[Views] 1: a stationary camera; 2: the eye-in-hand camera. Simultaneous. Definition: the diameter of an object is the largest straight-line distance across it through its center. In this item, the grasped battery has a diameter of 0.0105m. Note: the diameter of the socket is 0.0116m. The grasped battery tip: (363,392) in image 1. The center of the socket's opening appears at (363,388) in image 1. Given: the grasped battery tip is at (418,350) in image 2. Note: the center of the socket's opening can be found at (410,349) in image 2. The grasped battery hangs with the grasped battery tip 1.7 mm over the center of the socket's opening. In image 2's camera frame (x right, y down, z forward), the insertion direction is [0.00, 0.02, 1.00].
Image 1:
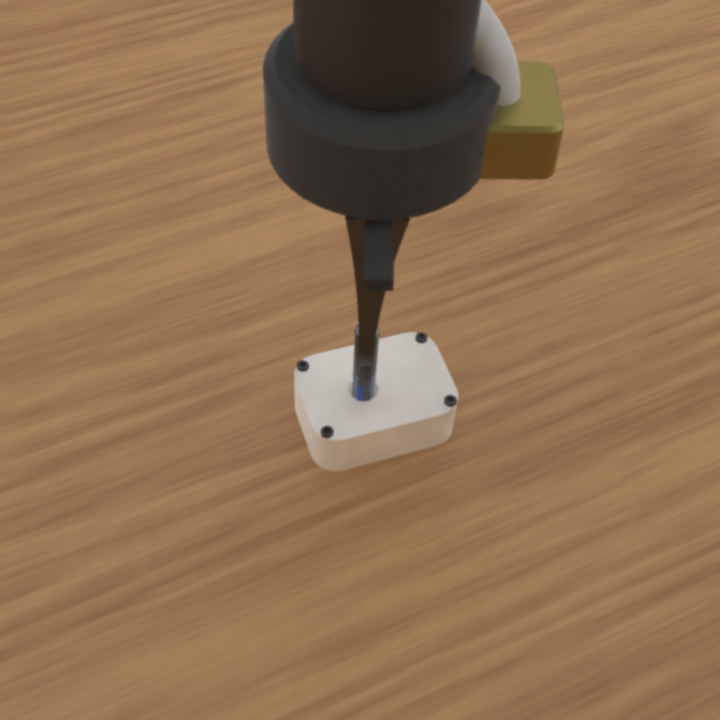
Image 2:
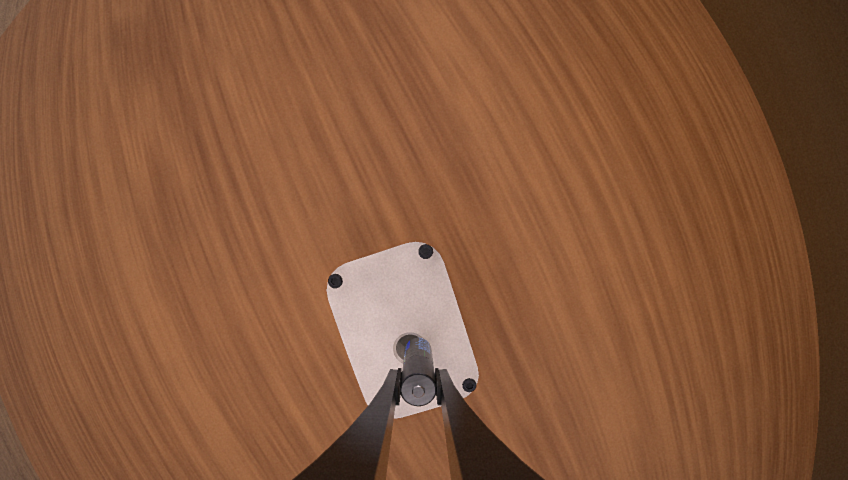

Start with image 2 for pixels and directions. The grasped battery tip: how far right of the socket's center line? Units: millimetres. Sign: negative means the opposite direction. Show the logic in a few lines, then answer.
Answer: Tip at (418,350), socket at (410,349)
Gap along the axis ≈ 1.7 mm
Pushed straight in, it lands at (418,349)
Its miss has a component of 8.1 px right
Scale that way ≈ 2.49 px/mm
Offset = 8.1 / 2.49 = 3.3 mm
=> 3.3

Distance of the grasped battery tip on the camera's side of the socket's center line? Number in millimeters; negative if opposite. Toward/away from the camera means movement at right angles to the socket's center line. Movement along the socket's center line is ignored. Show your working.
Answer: Image 2: tip at (418,350), socket at (410,349)
Image 1: tip at (363,392), socket at (363,388)
Let g be the gap along the axis, d the offset away from image 2's camera, and s the offset to the right in image 2
s ≈ 3.3 mm
In image 2 it looks 0.2 mm out along the axis: 0.26 g + 0.96 d - 0.04 s = 0.2
In image 1 it looks -1.7 mm out along the axis: 0.59 g - 0.01 d - 0.81 s = -1.7
Solving: g = 1.6 mm, d = -0.1 mm
=> 0.1
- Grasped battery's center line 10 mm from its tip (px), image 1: (364,379)
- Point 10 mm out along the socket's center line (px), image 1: (364,375)
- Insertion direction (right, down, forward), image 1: [-0.03, 0.61, 0.79]
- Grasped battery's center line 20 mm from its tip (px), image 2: (418,365)
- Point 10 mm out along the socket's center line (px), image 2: (409,355)
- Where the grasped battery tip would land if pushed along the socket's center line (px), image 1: (363,394)
